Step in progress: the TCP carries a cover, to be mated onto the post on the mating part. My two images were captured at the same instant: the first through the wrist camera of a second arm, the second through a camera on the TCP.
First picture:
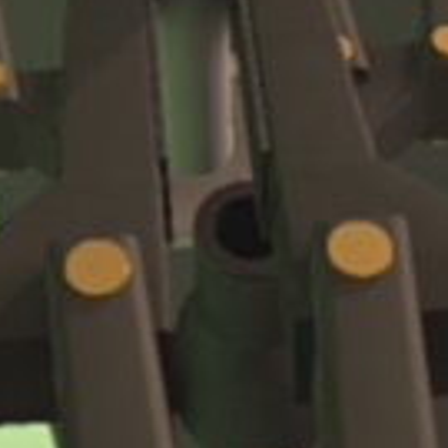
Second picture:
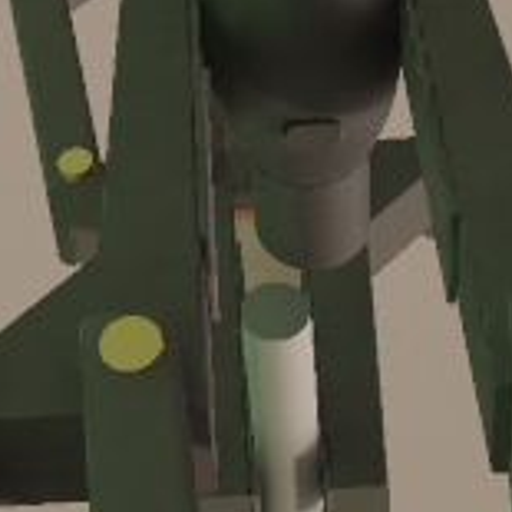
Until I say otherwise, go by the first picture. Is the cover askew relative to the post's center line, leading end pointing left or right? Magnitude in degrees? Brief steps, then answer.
Leading end at x=251, y=227
30 mm back along its center line: x=253, y=385
If it were straight, that would be at x=253, y=385
The difference has a component of 0.0 px left
At about 8.78 px/mm, that's 0.0 / 8.78 = 0.0 mm
Its back end leans asin(0.0 / 30) = 0° that way
=> 0 deg
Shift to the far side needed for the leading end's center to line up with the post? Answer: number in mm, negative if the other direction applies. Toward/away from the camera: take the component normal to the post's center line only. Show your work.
Leading end at x=251, y=227, post at x=197, y=147
Gap along the axis ≈ 2.8 mm
Pushed straight on, it lands at x=251, y=210
Its miss has a component of 63.6 px to the near side
Scale that way ≈ 8.04 px/mm
Offset = 63.6 / 8.04 = 7.9 mm
=> 7.9
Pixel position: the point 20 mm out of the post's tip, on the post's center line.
x=203, y=259
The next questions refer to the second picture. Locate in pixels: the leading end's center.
x=312, y=224
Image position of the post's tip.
x=275, y=310
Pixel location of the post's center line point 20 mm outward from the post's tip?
x=264, y=179
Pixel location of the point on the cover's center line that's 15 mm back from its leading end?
x=306, y=125
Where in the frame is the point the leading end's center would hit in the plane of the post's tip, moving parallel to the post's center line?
x=313, y=242
